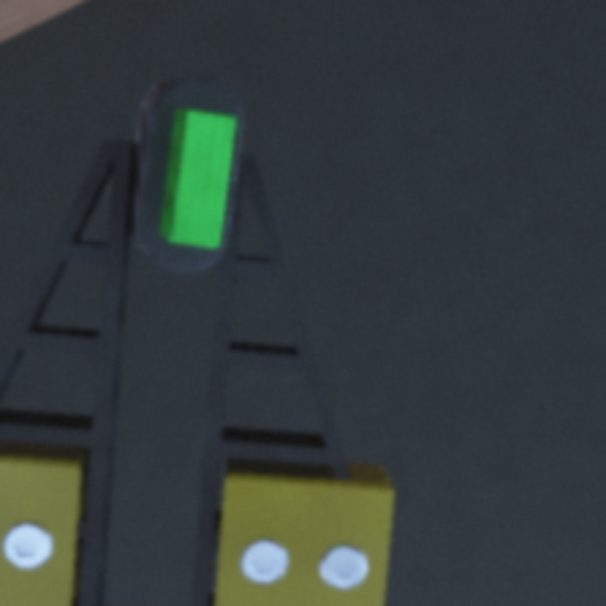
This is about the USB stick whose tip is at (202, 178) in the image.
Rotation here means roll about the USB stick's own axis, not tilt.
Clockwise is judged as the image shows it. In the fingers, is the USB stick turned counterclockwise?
No
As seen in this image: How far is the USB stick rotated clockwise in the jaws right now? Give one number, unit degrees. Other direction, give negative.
3
